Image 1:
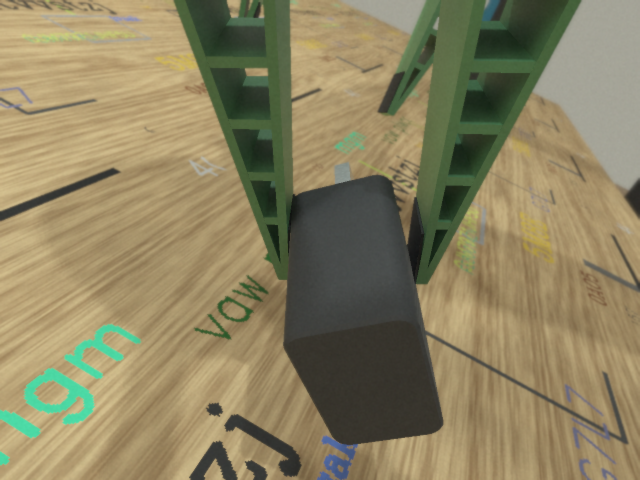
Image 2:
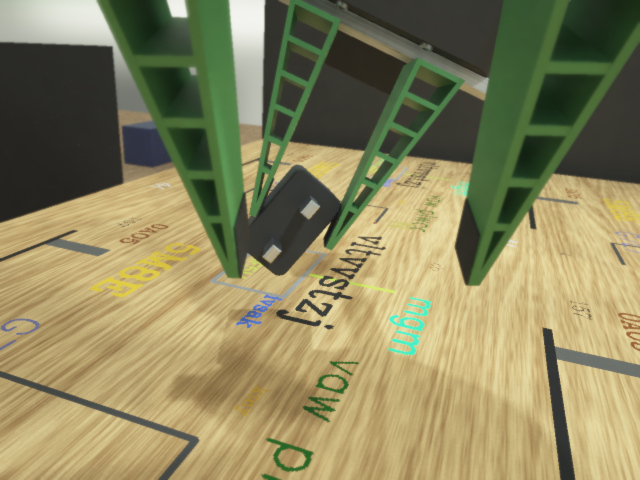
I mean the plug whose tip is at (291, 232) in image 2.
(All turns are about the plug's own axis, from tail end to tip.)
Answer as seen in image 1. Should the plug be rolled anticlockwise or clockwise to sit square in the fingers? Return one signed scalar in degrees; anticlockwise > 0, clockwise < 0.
-16.5
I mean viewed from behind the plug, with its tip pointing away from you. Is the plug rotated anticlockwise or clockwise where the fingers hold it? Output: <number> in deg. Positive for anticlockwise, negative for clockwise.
16.5
